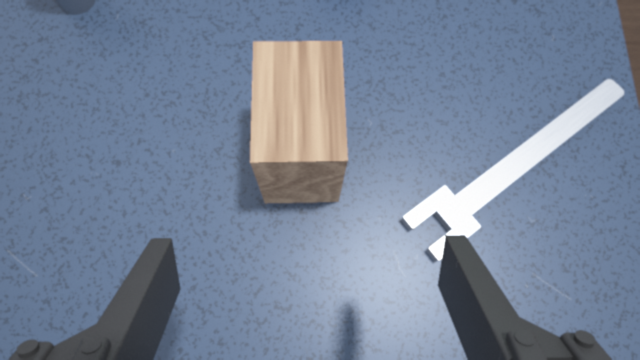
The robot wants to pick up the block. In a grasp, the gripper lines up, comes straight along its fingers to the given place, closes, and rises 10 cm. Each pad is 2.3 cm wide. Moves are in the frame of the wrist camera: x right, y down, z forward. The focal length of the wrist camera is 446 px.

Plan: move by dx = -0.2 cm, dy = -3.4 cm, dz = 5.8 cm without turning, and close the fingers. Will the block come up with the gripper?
No

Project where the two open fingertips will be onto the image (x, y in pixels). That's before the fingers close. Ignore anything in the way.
[210, 172] and [405, 171]

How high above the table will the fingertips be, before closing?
8.5 cm
